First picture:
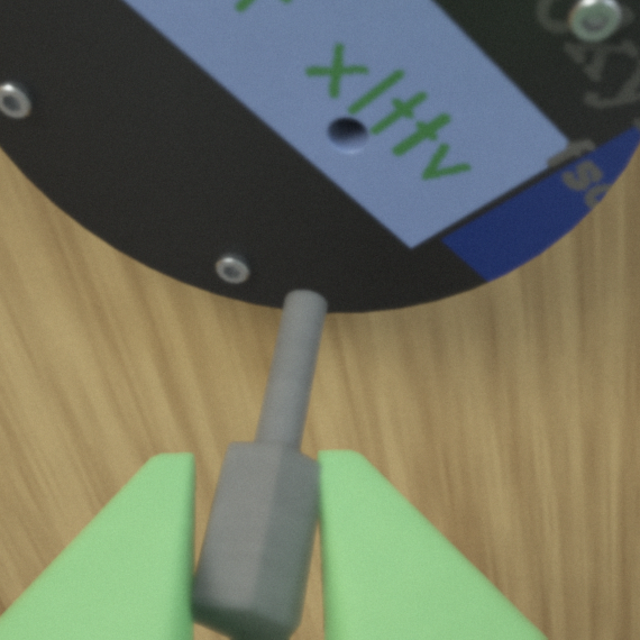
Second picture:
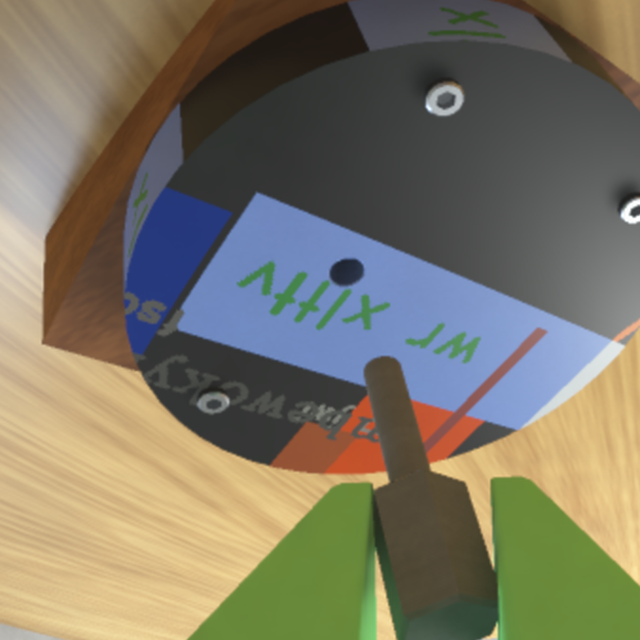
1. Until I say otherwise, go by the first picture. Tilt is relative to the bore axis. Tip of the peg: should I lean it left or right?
Right.

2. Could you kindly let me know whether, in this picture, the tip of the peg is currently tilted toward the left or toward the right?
The tip is tilted toward the left.

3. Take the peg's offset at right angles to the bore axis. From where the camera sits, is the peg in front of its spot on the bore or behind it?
behind

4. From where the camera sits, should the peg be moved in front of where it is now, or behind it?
in front

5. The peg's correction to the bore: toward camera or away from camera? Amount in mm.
Toward camera, 5.3 mm.

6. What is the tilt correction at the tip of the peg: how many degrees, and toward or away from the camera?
5° away from the camera

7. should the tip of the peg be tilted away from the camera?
yes
